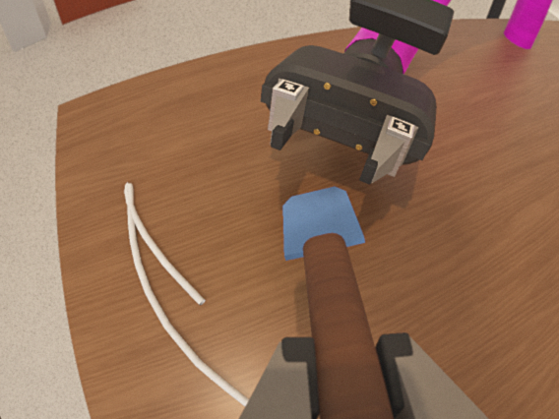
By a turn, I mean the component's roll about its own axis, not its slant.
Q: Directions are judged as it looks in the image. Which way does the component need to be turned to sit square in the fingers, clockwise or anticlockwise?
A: Clockwise
